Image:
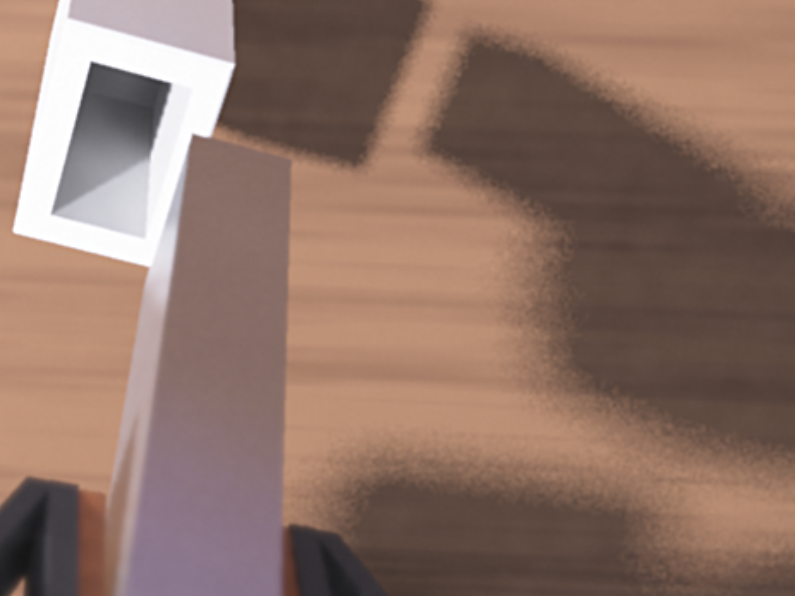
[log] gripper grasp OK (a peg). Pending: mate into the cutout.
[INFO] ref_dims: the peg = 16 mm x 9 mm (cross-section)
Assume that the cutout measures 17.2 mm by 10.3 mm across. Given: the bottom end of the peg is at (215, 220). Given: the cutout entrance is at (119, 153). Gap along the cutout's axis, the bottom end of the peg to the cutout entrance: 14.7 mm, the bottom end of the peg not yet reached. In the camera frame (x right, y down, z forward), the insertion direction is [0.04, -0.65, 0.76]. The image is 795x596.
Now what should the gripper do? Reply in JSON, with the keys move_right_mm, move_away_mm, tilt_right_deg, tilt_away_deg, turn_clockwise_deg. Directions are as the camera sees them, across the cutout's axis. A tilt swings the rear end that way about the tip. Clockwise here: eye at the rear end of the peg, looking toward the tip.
{"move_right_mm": -9.3, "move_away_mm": 1.3, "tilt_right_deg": 3, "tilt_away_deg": 1, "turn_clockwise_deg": 1}

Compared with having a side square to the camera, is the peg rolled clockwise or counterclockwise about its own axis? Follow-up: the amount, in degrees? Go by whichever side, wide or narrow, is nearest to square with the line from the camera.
11° clockwise
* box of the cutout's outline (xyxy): [49, 59, 194, 240]
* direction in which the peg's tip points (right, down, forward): [0.10, -0.64, 0.76]
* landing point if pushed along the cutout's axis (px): (215, 144)
